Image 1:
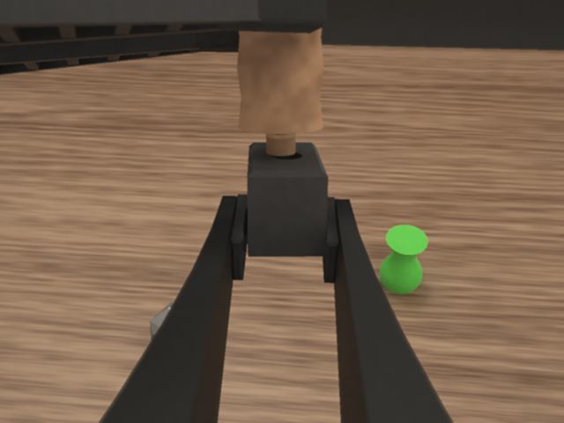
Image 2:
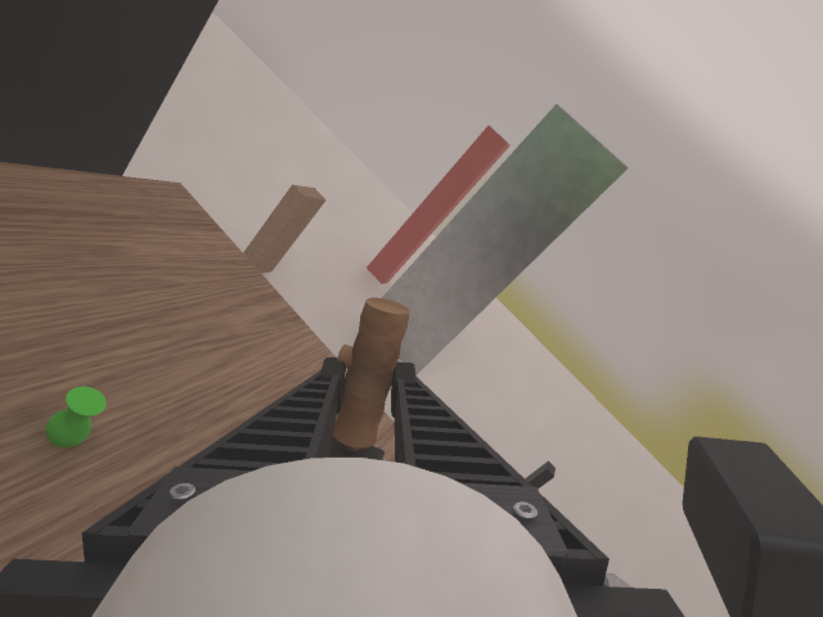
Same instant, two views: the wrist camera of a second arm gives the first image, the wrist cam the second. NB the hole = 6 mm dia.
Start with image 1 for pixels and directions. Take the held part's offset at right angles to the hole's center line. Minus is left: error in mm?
-1 mm

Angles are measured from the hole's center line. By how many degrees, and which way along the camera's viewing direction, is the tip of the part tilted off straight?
2° toward the camera
